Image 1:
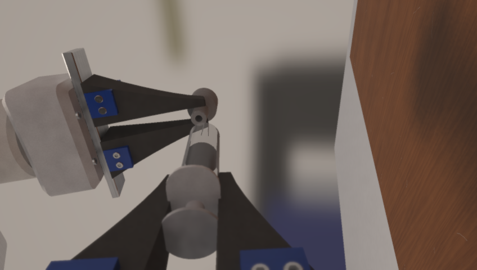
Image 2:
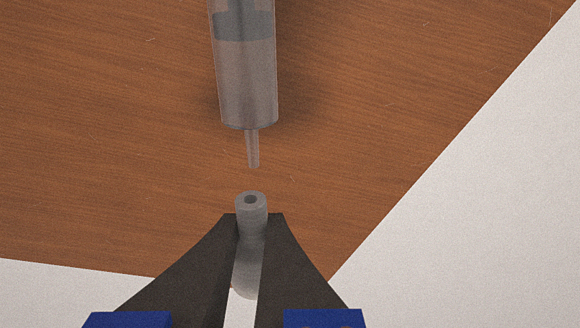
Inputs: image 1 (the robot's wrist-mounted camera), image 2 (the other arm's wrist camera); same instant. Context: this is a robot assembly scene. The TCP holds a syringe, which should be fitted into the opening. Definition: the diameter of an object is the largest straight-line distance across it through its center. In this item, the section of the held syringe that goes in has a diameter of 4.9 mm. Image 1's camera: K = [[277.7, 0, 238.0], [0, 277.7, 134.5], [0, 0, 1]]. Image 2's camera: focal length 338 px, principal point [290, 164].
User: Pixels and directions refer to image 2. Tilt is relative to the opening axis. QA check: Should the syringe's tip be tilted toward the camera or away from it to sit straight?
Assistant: The tip should be tilted 2° away from the camera.
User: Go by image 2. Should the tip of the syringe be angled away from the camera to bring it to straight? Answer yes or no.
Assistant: yes
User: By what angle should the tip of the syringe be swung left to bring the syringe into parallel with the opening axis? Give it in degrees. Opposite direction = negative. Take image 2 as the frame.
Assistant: -1
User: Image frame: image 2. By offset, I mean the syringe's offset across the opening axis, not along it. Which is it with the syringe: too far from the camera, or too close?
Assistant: Too far from the camera, 6 mm.
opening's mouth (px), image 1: [198, 118]
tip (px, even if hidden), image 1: [206, 125]
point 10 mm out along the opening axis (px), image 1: [197, 123]
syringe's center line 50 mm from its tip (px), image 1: [201, 161]
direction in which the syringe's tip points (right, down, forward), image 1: [-0.06, -0.41, 0.91]
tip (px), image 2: [253, 165]
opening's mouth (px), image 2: [250, 199]
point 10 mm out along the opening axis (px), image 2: [248, 176]
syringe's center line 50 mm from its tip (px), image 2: [242, 16]
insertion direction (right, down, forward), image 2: [0.02, 0.84, 0.54]
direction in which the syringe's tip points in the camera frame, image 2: [0.01, 0.86, 0.51]
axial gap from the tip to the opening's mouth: 10 mm
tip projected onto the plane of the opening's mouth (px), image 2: [255, 188]
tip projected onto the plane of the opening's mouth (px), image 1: [207, 119]
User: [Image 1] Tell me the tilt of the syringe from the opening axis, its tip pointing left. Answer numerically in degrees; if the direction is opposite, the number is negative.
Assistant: 2
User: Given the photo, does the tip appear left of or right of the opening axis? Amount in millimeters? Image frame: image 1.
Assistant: right, 6 mm
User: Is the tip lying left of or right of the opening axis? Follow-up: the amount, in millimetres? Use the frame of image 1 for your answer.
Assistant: right, 6 mm
